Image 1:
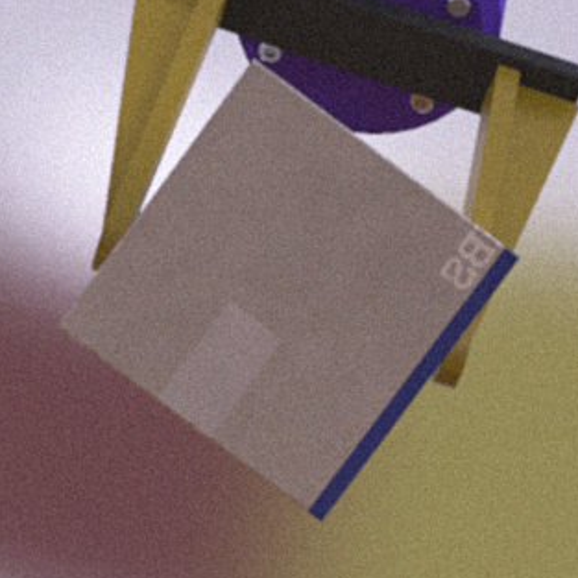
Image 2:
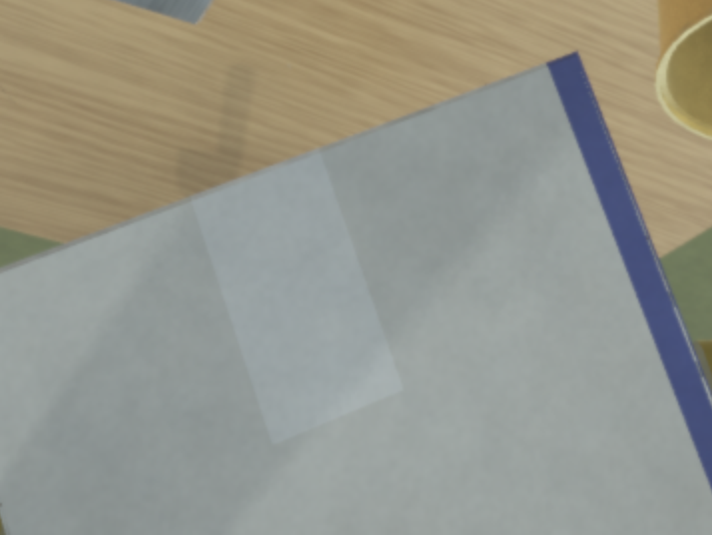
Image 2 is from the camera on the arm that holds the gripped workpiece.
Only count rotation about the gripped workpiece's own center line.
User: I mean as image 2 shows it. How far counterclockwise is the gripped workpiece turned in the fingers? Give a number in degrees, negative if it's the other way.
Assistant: 18.3
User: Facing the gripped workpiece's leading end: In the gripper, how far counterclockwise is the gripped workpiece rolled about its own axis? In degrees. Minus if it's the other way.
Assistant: -18.3
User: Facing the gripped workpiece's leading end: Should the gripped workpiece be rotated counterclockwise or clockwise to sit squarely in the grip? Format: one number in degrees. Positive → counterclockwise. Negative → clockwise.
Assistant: 18.3
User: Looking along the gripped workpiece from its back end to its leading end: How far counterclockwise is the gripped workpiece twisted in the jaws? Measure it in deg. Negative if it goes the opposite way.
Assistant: 18.3
